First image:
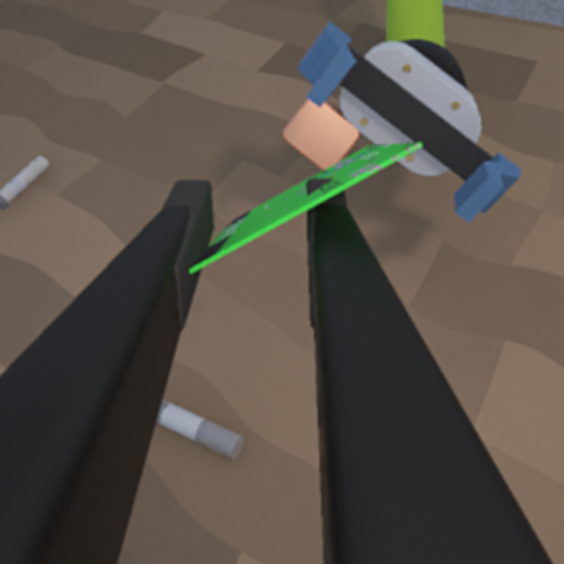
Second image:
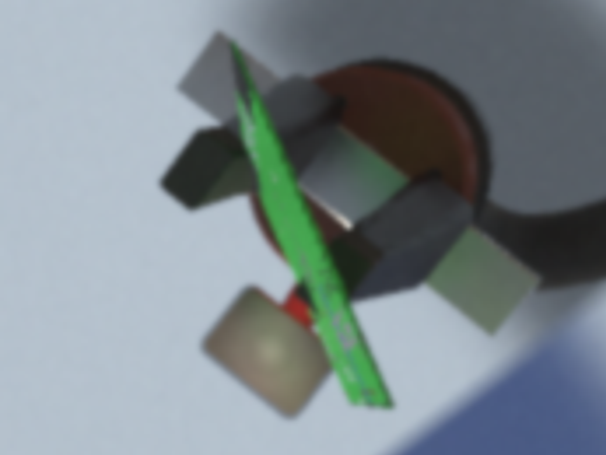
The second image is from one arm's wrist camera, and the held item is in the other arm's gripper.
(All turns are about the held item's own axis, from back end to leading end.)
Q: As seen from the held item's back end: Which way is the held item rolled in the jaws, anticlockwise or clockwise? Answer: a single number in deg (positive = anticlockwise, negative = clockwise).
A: 28
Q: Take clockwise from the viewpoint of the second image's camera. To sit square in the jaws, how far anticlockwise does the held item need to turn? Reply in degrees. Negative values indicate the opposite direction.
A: 28
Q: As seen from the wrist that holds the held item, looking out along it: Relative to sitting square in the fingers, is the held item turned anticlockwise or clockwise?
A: anticlockwise
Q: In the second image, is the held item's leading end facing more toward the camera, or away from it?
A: toward
